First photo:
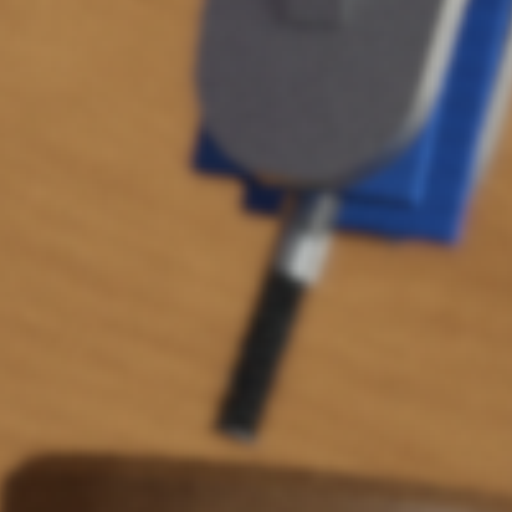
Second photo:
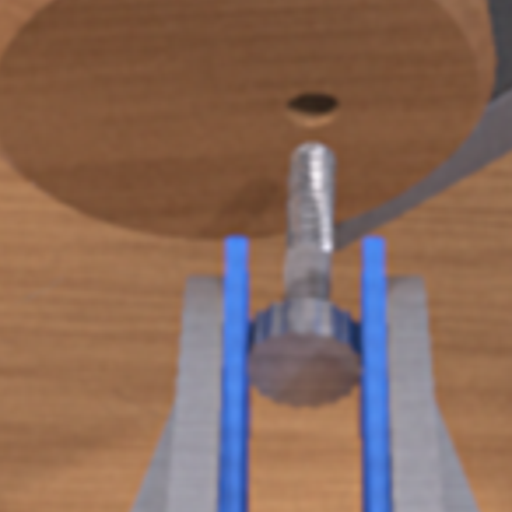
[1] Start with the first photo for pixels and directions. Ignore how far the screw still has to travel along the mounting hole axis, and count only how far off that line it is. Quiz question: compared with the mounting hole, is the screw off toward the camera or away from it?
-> Away from it

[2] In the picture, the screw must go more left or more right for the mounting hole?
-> More right

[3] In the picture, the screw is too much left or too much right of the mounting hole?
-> Too much left

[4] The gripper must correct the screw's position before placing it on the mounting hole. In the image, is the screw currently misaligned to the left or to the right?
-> To the left

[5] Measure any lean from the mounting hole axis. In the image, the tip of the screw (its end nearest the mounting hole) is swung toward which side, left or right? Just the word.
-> left

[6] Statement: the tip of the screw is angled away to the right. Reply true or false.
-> false

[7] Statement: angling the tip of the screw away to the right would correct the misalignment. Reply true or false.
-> true

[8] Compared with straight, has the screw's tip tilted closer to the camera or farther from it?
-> Closer to the camera.

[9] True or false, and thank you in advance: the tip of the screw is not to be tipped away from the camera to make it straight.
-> False

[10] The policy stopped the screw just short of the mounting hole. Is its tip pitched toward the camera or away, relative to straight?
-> Its tip is pitched toward the camera.
